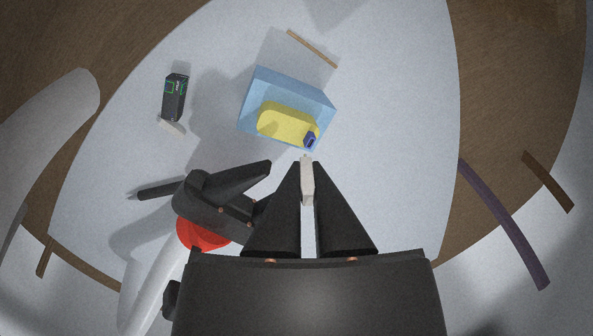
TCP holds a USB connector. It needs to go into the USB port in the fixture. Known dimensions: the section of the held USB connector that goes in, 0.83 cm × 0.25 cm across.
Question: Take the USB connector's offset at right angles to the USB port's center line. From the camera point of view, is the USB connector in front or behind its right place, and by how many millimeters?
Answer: In front, 5 mm
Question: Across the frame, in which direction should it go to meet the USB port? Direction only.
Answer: right
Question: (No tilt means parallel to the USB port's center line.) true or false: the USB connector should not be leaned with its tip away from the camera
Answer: true
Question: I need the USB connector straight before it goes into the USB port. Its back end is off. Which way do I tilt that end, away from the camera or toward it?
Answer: Away from the camera.
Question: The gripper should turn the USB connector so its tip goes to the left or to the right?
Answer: So the tip goes to the left.
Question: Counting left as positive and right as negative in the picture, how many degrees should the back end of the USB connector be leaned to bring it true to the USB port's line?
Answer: -6°
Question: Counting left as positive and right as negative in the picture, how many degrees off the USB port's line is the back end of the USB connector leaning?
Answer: 6°
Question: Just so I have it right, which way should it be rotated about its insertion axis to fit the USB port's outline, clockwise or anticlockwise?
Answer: Clockwise
